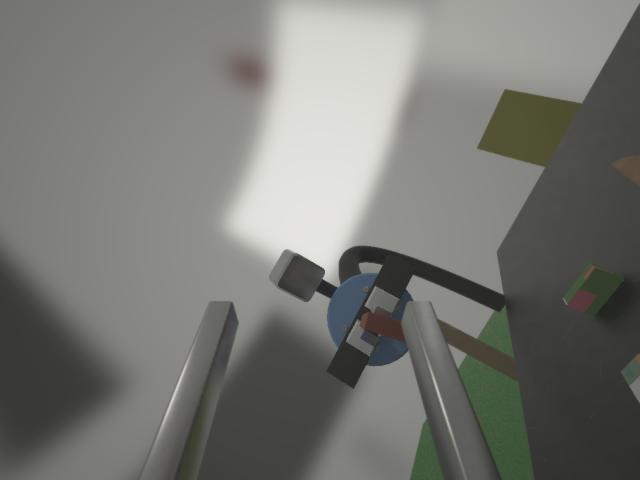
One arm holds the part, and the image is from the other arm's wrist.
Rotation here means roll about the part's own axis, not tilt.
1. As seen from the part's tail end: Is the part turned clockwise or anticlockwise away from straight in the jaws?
clockwise
